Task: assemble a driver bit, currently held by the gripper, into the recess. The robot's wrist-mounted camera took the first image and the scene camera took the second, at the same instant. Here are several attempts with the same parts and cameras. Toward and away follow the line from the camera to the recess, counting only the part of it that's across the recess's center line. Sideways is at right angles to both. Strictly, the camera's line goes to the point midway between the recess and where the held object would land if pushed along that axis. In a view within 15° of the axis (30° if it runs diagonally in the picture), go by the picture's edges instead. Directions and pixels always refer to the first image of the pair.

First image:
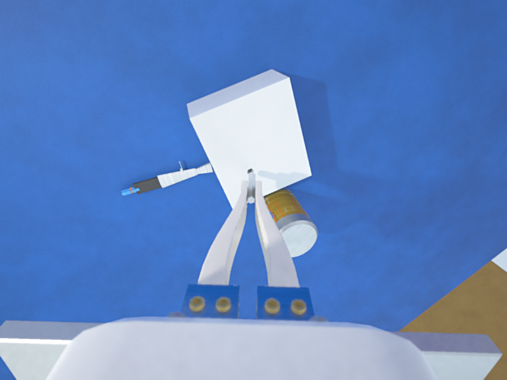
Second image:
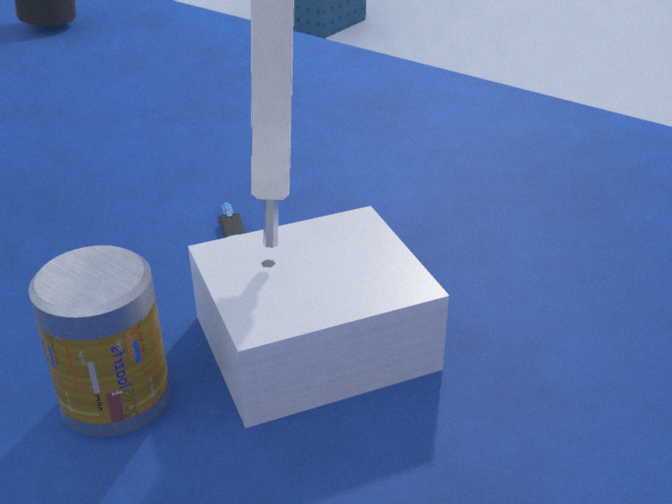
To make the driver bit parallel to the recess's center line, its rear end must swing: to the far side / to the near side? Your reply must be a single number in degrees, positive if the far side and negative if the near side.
10

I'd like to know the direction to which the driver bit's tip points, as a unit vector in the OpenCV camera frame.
[0.01, -0.47, 0.88]

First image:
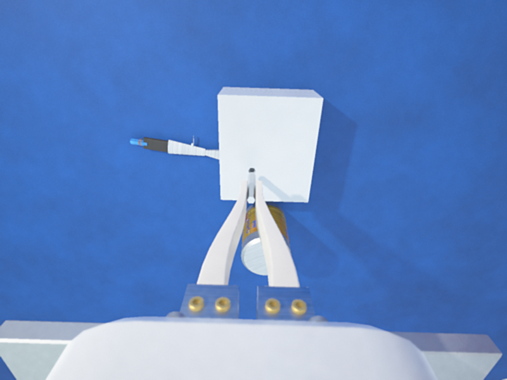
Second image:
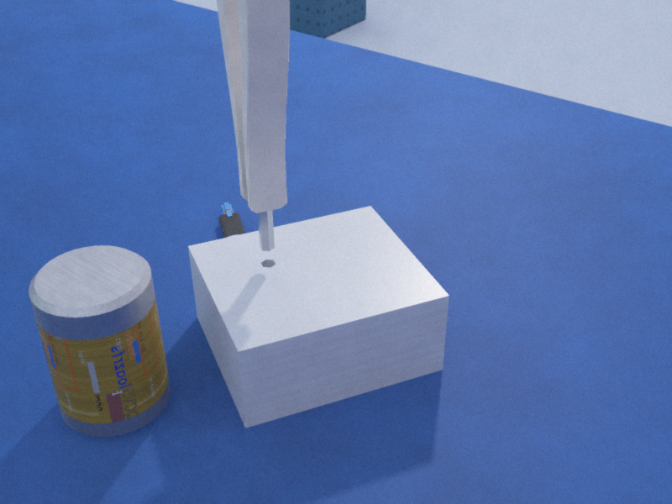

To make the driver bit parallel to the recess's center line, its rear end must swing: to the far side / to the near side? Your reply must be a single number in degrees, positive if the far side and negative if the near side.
0

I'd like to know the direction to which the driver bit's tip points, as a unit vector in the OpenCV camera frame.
[0.01, -0.47, 0.88]

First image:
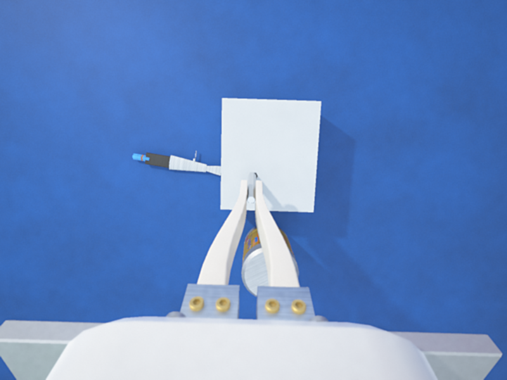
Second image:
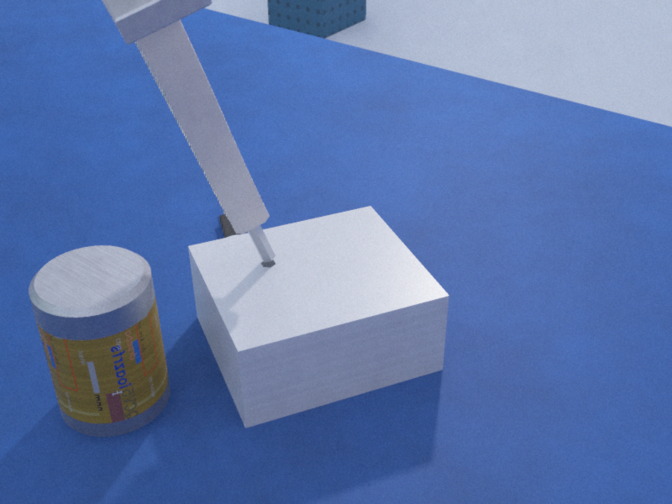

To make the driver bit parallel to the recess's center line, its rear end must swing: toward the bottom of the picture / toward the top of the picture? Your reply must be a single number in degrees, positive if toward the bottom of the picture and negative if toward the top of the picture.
-19

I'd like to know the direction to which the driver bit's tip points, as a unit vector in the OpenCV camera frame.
[0.01, -0.47, 0.88]
